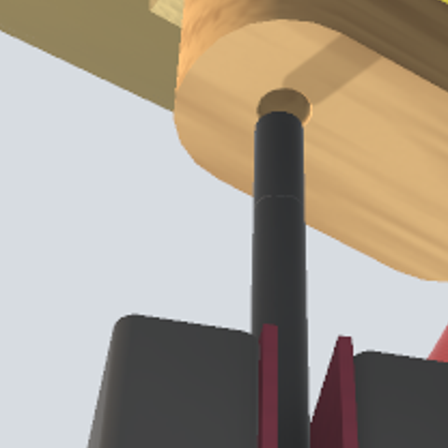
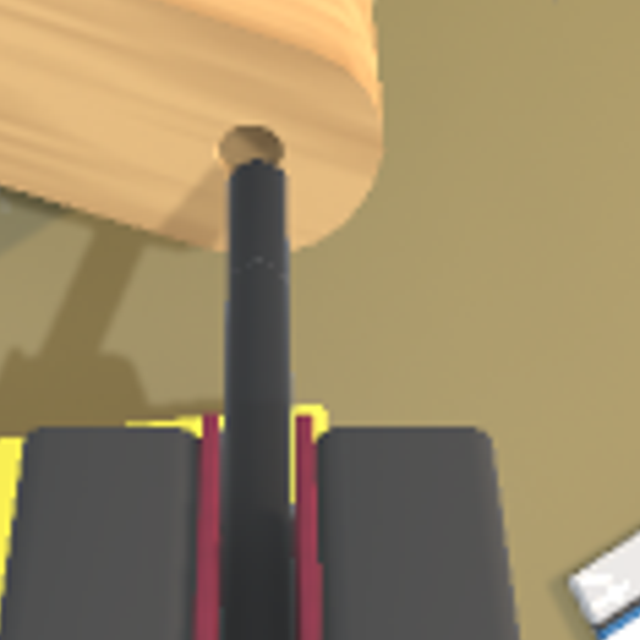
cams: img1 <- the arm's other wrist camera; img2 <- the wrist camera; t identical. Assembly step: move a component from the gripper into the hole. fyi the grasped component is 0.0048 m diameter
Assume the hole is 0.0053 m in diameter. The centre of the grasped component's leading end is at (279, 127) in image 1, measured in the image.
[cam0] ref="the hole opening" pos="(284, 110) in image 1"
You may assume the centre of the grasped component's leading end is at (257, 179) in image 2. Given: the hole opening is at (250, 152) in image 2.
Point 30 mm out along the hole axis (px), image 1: (285, 331)
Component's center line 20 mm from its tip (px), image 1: (279, 270)
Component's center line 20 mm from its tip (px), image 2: (257, 356)
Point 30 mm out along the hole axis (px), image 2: (248, 423)
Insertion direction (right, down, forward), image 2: [0.01, -0.49, 0.87]
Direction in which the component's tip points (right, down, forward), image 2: [0.01, -0.49, 0.87]
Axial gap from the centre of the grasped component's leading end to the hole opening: 3.3 mm
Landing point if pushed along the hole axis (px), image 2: (257, 154)
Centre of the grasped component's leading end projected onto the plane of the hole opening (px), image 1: (279, 107)

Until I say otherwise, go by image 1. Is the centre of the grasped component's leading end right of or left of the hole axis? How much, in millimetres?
0.6 mm left

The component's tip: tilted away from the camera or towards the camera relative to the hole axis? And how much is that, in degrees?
0°

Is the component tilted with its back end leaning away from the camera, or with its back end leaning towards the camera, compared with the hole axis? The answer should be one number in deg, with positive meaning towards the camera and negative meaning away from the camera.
0

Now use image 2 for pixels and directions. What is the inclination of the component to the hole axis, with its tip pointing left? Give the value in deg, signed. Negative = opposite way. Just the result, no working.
0
